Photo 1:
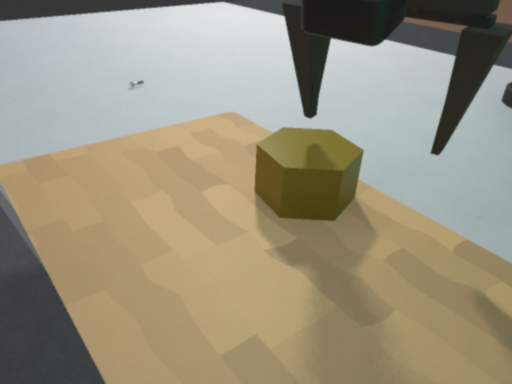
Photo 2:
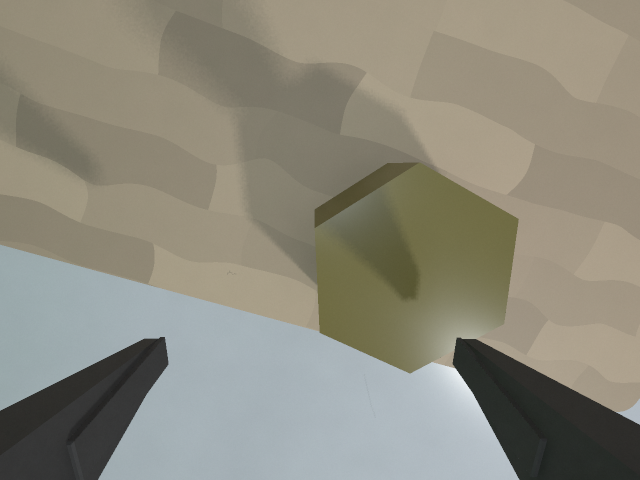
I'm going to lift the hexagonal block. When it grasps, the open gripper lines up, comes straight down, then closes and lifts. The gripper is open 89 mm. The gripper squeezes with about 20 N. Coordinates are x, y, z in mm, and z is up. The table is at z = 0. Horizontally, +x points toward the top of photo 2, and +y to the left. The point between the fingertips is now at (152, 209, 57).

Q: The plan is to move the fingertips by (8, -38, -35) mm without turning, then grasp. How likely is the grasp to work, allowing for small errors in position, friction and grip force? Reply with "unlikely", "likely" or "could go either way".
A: likely

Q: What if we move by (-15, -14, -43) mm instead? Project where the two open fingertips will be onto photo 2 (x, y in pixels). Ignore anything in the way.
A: (246, 319) and (435, 319)

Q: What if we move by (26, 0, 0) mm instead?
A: (154, 270) and (464, 273)

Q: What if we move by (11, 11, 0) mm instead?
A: (124, 317) and (422, 318)

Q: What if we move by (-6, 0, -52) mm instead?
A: (222, 294) and (402, 295)

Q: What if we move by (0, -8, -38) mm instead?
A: (228, 295) and (430, 296)

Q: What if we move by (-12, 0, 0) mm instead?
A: (172, 383) and (449, 383)
